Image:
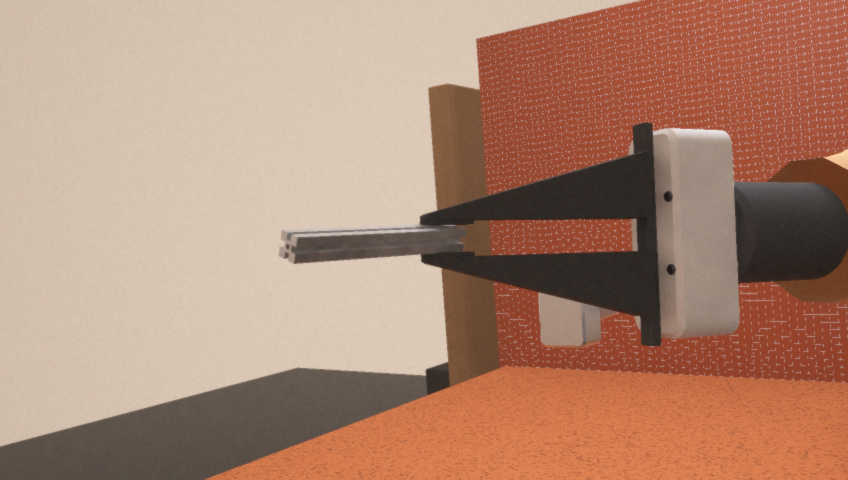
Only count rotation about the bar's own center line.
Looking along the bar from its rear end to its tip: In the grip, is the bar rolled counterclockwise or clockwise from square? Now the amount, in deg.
Counterclockwise, 18.7°
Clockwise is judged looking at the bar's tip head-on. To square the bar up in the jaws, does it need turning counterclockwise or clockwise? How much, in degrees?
Counterclockwise, 18.7°
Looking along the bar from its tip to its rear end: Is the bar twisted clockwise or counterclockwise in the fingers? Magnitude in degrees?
Clockwise, 18.7°
